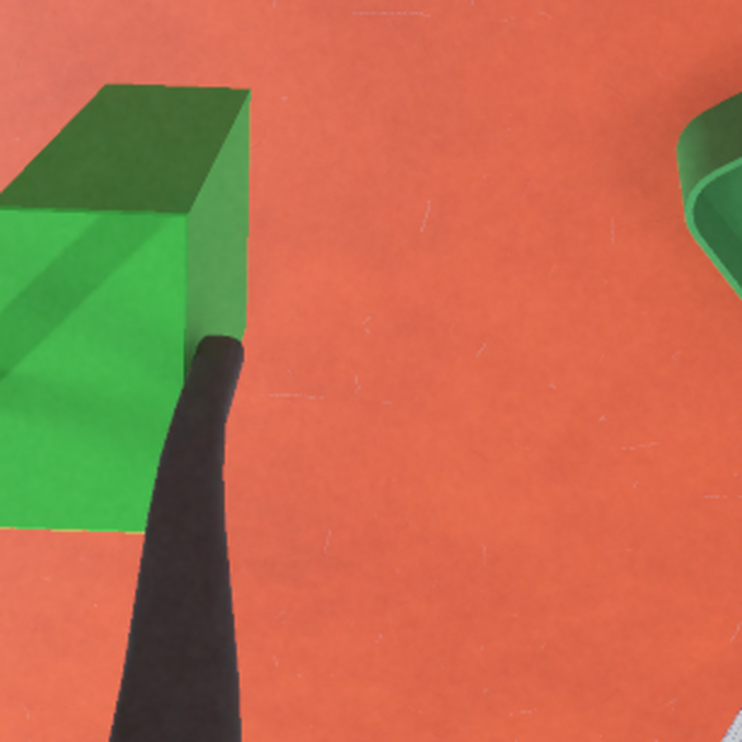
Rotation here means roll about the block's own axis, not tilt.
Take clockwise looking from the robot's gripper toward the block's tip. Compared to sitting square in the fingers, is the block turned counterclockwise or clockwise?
clockwise

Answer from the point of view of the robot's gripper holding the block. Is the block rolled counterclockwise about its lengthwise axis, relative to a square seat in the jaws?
no

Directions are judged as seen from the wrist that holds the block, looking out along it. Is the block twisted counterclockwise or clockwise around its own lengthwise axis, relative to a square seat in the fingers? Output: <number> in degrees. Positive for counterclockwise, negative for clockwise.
-2
